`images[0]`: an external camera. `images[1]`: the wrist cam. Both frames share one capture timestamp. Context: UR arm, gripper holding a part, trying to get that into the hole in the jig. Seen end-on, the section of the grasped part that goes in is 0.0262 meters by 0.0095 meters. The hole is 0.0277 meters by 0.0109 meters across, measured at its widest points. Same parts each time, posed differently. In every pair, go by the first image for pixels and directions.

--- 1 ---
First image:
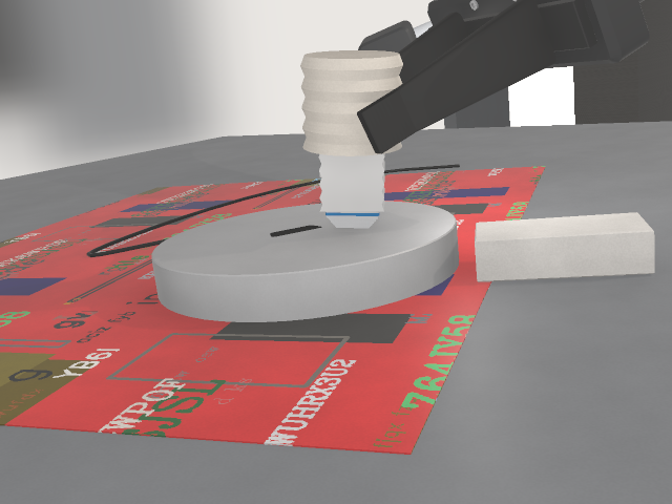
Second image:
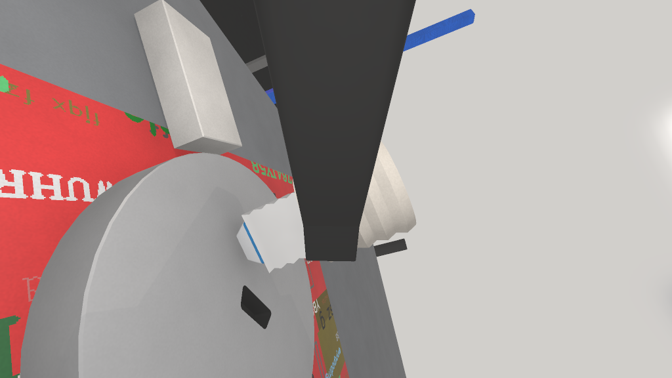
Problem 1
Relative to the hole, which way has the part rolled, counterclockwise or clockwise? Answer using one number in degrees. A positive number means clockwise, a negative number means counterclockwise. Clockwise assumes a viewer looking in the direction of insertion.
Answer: 29
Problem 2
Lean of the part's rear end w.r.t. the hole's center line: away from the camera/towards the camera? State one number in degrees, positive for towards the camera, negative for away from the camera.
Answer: 6

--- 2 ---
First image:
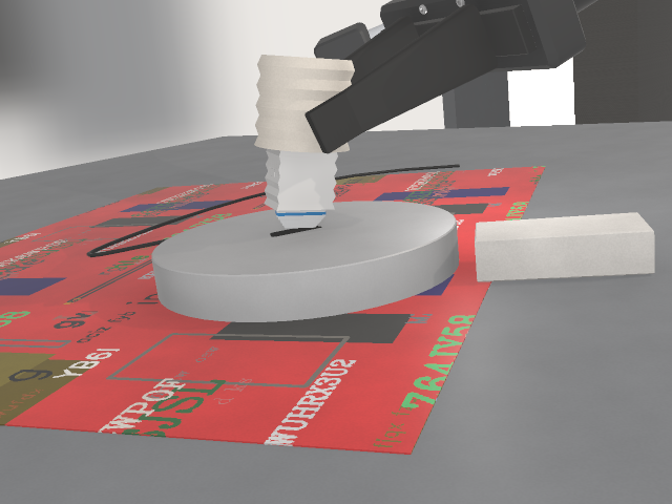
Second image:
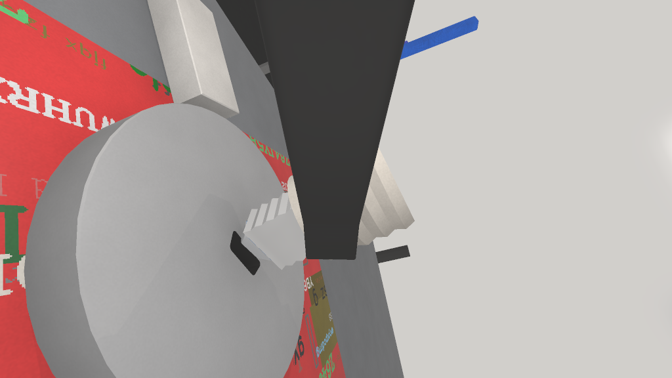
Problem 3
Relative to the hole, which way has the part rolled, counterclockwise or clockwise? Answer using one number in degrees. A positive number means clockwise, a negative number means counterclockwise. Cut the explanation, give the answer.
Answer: 0

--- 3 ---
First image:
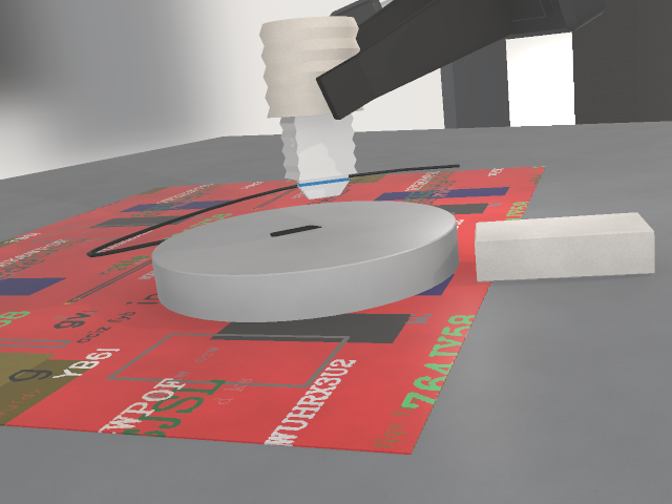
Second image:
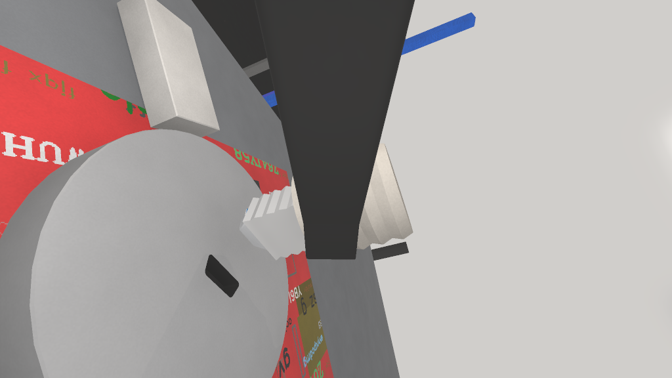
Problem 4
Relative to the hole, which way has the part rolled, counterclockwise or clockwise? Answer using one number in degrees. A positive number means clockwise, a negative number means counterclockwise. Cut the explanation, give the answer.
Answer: -1
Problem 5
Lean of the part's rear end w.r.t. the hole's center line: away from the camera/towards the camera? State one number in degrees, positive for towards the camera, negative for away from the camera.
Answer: -2
